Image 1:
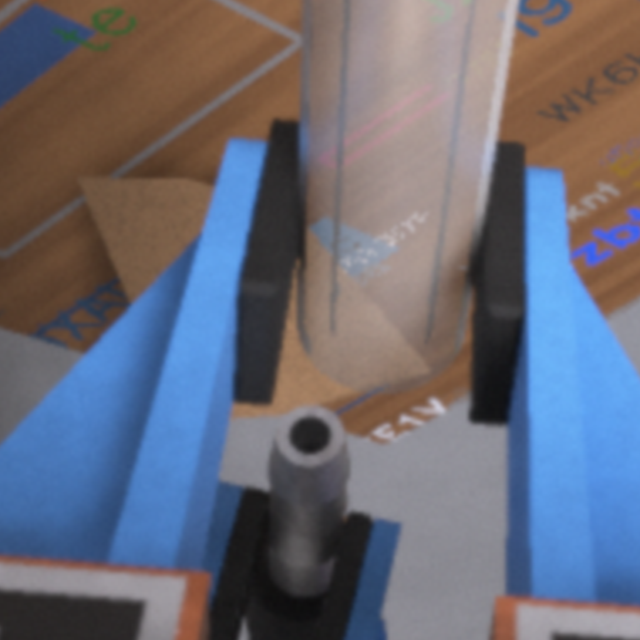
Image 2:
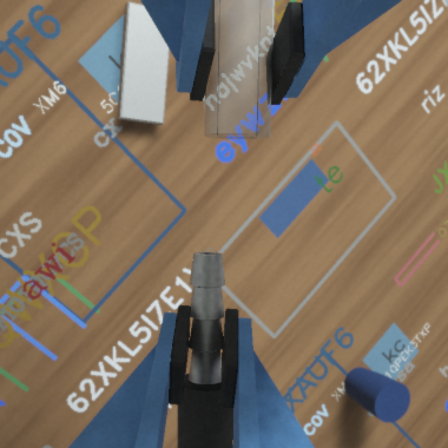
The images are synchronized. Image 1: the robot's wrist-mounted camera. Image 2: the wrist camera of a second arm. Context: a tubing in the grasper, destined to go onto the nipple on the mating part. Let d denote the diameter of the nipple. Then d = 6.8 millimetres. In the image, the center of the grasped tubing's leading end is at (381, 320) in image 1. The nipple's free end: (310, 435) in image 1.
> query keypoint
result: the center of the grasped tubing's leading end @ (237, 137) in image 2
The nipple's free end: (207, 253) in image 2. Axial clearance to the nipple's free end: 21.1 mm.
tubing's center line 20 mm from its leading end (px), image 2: (239, 18)
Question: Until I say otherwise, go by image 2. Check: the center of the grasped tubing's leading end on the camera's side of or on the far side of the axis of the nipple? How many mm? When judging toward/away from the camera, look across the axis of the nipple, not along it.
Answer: camera's side, 0.8 mm
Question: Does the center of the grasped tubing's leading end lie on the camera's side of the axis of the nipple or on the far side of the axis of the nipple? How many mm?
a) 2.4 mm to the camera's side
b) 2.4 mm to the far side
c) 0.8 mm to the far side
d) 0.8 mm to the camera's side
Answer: d
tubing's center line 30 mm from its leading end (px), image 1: (405, 51)
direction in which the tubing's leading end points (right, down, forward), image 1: [-0.11, 0.62, 0.78]
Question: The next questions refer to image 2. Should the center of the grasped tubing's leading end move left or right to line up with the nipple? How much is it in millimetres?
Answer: left, 5.0 mm
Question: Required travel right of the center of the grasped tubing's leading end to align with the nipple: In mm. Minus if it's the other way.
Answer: -5.0
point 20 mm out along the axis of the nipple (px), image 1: (314, 304)
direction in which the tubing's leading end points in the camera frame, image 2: [-0.02, 0.98, 0.18]
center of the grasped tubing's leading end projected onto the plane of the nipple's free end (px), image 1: (369, 457)
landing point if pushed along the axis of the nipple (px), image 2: (234, 254)
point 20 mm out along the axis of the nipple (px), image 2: (209, 143)
